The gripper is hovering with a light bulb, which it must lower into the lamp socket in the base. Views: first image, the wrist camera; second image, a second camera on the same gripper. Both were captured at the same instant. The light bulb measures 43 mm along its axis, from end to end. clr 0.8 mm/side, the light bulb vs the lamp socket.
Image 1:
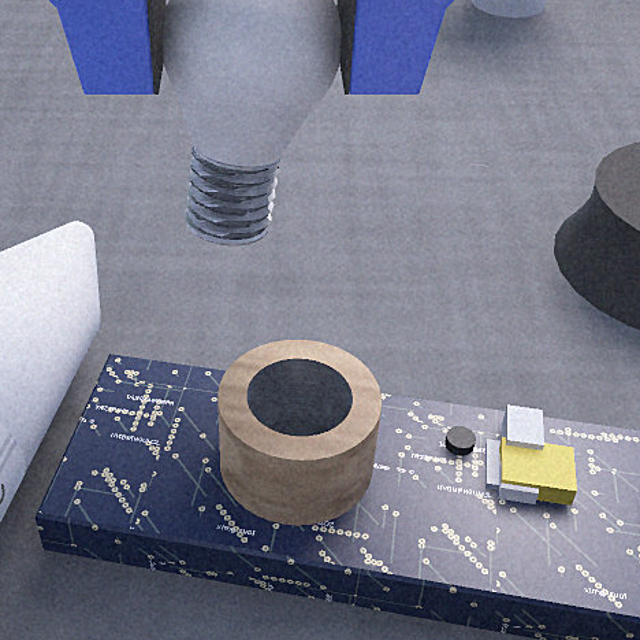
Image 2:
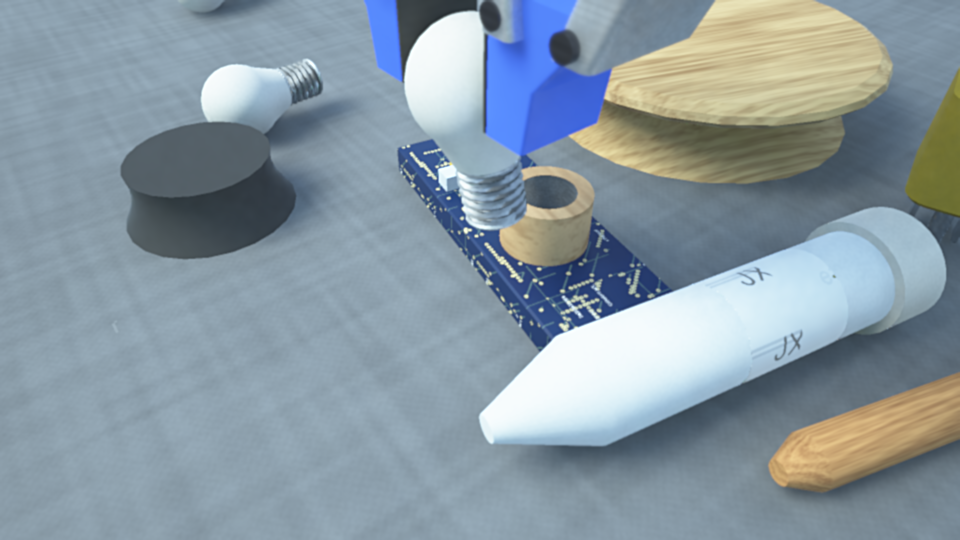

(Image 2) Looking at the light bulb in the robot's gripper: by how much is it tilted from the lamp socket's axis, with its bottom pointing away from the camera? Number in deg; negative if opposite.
-1

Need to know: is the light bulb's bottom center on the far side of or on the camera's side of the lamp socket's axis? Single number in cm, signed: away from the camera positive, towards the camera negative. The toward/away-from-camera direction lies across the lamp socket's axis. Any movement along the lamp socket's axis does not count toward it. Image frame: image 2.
-2.62

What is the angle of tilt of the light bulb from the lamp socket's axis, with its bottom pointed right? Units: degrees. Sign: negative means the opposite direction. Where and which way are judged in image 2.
10
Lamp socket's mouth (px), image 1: [299, 395]
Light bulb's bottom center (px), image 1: [226, 225]
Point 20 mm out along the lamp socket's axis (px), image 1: [304, 291]
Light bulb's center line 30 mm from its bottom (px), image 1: [251, 41]
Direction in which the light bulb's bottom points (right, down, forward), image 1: [-0.13, 0.81, 0.57]
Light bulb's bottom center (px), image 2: [496, 212]
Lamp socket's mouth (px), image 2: [547, 191]
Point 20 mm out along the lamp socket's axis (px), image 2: [553, 121]
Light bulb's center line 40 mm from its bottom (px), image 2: [462, 31]
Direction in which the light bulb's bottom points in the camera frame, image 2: [0.17, 0.77, 0.62]
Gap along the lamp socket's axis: 1.16 cm
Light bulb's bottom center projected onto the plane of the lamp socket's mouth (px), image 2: [495, 253]
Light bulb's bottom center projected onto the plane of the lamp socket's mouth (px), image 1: [227, 280]
